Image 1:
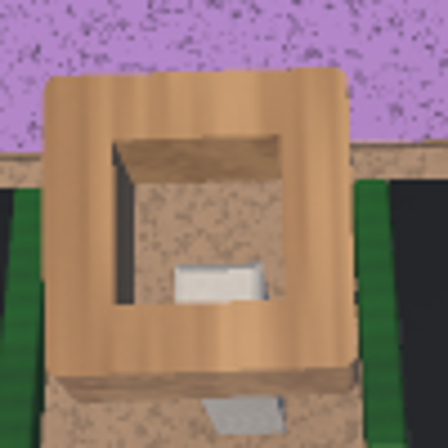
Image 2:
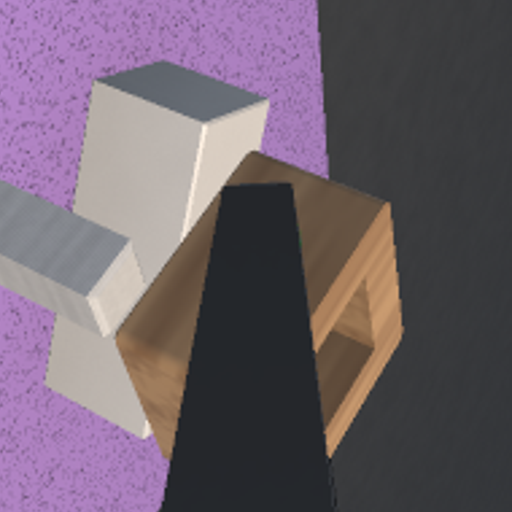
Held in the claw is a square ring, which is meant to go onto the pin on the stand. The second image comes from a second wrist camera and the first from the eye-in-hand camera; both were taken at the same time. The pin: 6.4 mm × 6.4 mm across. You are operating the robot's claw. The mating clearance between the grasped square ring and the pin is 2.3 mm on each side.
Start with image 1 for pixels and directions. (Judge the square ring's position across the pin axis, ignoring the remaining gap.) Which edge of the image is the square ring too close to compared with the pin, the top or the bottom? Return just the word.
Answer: top
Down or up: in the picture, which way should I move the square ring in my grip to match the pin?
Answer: down
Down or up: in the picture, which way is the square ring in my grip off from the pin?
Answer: up
